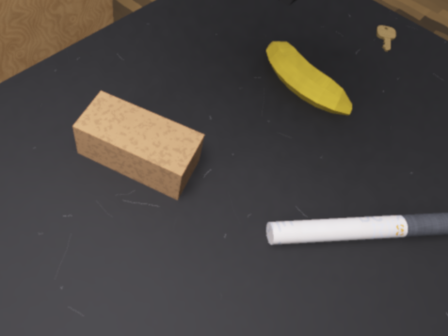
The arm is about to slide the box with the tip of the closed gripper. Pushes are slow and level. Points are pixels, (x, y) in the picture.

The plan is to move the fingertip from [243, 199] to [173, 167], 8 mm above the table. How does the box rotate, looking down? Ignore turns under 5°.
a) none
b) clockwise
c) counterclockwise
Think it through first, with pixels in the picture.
In the picture, it goes mostly left.
The center of mass is at [138, 144]. Projected to the push's height, it's at [138, 151].
The push's line passes through the center of mass.
Pushing left, through the center of mass, slides it with almost no turn.
Answer: a
